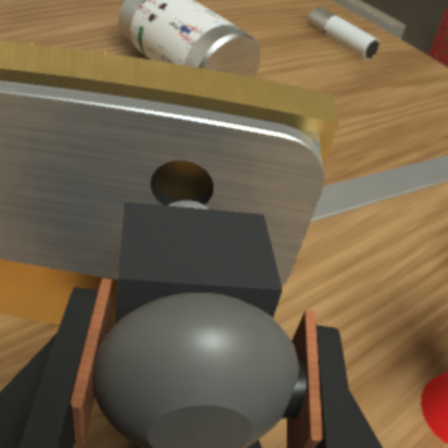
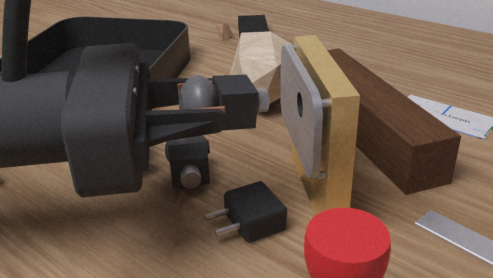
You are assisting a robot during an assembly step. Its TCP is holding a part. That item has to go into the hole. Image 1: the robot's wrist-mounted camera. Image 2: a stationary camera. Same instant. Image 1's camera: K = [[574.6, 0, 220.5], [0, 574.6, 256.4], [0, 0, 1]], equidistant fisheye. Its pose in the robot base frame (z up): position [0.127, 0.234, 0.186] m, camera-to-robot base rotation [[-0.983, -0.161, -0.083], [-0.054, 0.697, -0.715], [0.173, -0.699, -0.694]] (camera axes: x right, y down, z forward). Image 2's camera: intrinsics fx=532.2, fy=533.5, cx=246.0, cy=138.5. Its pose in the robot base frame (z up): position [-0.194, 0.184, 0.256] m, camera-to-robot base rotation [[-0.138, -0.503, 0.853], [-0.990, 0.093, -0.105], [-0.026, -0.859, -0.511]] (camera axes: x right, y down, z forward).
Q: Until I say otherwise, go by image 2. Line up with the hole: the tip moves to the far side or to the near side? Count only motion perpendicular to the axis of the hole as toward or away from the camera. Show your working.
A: Image 2: tip at [266, 100], hole at [299, 104]
Image 1: tip at [185, 226], hole at [181, 186]
Let g be the gap along the axis, d the offset away from image 2's camera, and s the offset downward in image 2
s ≈ -5.2 mm
In image 2 it looks 22.4 mm out along the axis: 0.98 g + 0.21 d = 22.4
In image 1 it looks 2.4 mm across the axis (right is positive): -0.89 d + 0.46 s = 2.4
Solving: g = 24.0 mm, d = -5.4 mm
Answer: Far side
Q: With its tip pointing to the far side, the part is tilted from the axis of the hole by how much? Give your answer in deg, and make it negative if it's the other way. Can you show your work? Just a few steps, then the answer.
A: If it were straight, the part would be seen about 82° from end-on
It's seen about 73° from end-on
Its back end leans 82 - 73 = 9° to the near side, so its tip points to the far side
Answer: 9
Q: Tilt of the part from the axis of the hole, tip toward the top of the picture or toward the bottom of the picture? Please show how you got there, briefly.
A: Tip at [266, 100]
50 mm back along its center line: [193, 104]
If it were straight, that would be at [192, 106]
The difference has a component of 2.1 px toward the top of the picture
At about 1.52 px/mm, that's 2.1 / 1.52 = 1.4 mm
Its back end leans asin(1.4 / 50) = 2° that way, so its tip points toward the bottom of the picture
Answer: Down
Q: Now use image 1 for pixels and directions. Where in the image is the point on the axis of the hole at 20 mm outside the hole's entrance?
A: [173, 234]
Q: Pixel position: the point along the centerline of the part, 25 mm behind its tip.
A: [190, 299]
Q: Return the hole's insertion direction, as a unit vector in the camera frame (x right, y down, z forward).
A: [0.05, -0.70, 0.71]
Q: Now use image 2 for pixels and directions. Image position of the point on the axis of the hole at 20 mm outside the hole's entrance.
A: [271, 107]
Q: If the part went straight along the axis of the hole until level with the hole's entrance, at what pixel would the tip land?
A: [300, 97]
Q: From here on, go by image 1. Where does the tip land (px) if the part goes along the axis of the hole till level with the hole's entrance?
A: [194, 167]
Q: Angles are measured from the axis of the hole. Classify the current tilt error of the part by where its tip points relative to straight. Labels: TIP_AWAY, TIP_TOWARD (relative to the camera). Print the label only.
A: TIP_AWAY
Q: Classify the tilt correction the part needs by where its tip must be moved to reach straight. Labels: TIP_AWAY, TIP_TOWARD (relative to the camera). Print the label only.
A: TIP_TOWARD
